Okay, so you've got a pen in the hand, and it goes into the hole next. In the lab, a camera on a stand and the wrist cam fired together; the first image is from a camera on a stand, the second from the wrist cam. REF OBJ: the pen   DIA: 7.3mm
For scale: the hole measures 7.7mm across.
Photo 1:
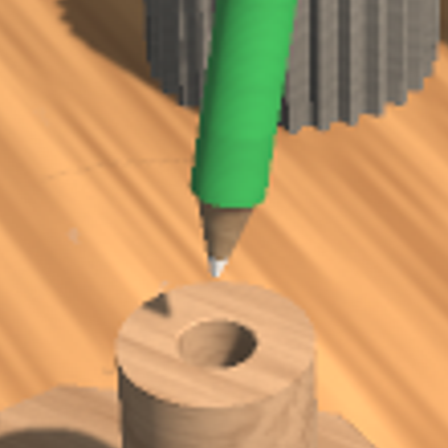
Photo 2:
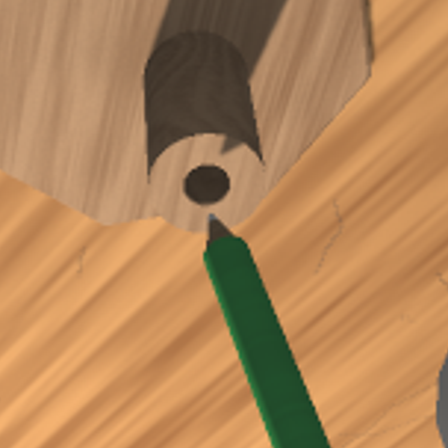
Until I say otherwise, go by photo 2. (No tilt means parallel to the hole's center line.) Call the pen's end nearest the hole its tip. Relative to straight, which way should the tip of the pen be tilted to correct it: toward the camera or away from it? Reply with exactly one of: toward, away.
away
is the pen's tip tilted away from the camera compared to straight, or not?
no
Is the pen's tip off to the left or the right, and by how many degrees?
The left, 10°
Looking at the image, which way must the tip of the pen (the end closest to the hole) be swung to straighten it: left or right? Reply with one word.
right
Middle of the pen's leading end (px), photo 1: (215, 276)
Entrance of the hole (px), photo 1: (216, 342)
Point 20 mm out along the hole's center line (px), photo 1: (209, 174)
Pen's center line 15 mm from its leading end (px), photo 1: (236, 136)
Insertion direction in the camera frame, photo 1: [-0.01, 0.85, 0.53]
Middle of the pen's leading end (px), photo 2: (210, 214)
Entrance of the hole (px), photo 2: (207, 185)
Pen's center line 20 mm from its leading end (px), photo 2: (244, 301)
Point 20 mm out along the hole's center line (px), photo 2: (215, 260)
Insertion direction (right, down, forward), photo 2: [-0.04, -0.67, 0.74]
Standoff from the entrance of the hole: 8.1 mm
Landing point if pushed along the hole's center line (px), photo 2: (207, 185)
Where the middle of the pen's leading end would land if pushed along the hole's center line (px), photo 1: (217, 342)
